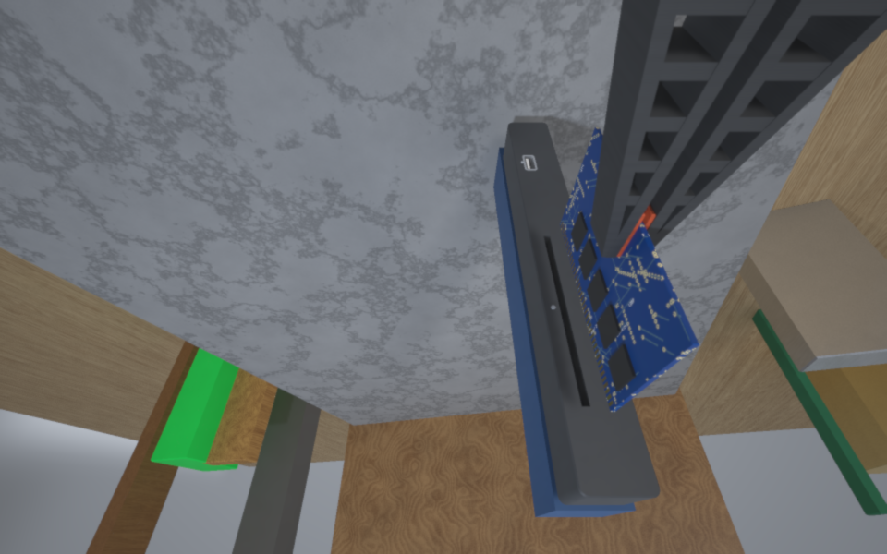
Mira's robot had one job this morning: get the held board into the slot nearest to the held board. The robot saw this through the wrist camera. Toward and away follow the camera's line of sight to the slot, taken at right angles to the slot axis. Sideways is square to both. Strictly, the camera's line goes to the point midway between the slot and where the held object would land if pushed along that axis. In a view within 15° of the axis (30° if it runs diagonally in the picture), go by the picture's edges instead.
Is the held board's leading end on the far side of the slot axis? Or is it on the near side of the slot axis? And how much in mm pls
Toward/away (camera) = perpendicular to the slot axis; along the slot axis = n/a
near side, 5.3 mm

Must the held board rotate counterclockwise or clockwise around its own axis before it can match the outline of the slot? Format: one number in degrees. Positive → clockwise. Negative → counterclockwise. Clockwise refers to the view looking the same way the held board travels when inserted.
0

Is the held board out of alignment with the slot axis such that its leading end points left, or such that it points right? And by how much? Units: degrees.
0 degrees

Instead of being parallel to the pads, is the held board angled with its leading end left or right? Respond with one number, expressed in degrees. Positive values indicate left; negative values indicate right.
0
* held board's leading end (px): x=582, y=301
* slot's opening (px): x=563, y=307
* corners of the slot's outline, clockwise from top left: x=543, y=236, x=549, y=236, x=590, y=405, x=581, y=405
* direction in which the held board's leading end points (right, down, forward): [0.00, 0.60, 0.80]
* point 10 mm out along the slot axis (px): x=569, y=294

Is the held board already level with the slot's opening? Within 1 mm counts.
no
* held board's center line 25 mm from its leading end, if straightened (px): x=605, y=261
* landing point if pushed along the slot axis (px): x=570, y=322
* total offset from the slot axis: 7.7 mm
